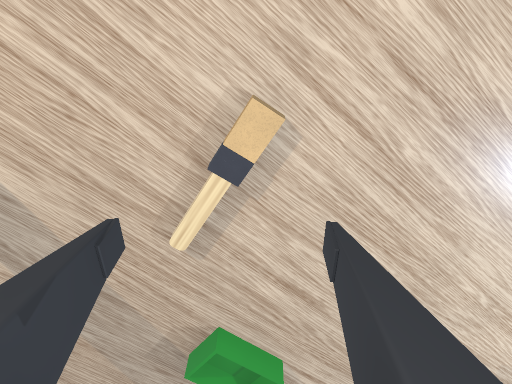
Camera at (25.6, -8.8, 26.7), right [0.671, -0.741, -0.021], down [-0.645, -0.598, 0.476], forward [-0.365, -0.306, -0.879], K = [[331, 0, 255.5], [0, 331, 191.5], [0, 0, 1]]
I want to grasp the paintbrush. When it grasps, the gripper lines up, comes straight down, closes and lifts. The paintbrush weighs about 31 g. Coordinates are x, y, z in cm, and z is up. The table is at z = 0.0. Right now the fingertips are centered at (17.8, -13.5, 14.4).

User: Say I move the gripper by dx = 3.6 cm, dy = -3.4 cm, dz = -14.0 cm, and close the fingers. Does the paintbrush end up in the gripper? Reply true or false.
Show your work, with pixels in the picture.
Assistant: Open fingertips: (245, 130) and (358, 131)
Their height above the table: 0.4 cm
Way in: a finger hits the paintbrush at (244, 142).
Answer: false
